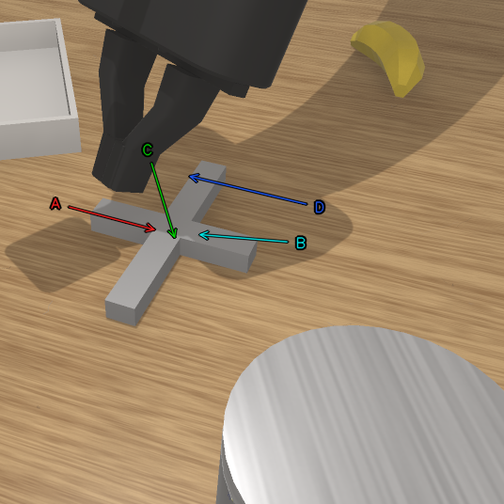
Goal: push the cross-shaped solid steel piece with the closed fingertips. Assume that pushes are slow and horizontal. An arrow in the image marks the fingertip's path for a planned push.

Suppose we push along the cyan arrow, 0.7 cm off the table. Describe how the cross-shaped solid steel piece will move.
It slides, and turns clockwise by about 10° (seen from above).
